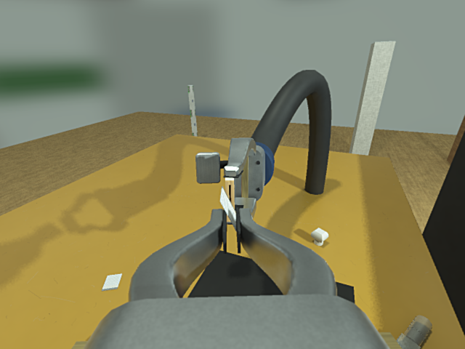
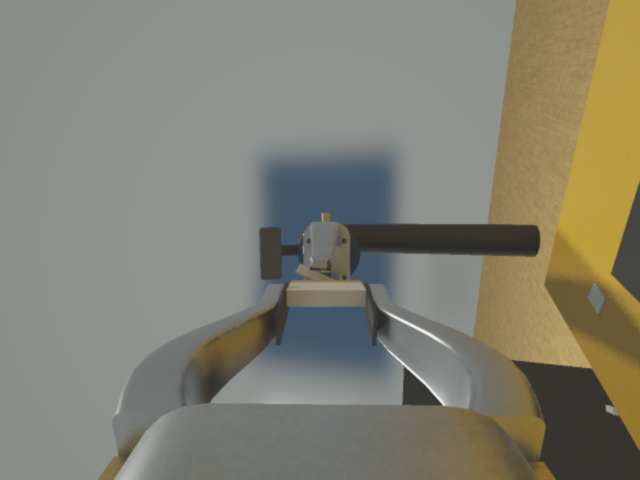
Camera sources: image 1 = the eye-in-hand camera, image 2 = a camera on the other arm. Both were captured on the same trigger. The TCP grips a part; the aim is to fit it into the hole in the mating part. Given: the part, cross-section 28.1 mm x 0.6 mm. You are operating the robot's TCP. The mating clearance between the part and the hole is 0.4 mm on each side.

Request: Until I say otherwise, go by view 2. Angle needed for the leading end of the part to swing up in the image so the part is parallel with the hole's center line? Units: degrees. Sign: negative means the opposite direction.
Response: +0.2
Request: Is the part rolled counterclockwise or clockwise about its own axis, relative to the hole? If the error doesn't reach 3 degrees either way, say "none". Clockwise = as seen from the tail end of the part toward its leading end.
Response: Counterclockwise
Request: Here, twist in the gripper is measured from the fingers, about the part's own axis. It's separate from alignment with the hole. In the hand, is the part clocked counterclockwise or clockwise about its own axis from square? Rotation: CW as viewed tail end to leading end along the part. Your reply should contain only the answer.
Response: Counterclockwise
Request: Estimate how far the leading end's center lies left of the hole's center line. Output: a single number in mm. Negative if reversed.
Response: +4.7
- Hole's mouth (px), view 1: (230, 202)
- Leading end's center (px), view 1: (230, 202)
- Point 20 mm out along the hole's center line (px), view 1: (230, 210)
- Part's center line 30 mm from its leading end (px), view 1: (230, 217)
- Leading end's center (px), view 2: (317, 282)
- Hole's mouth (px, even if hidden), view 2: (326, 287)
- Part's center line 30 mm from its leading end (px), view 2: (318, 274)
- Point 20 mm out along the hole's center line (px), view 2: (326, 280)
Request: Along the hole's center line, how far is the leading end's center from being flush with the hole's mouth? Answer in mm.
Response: Hard to tell at this size: about 13 to 31 mm. A closer look would help.
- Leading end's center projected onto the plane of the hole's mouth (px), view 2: (316, 288)
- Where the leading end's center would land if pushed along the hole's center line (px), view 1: (230, 196)
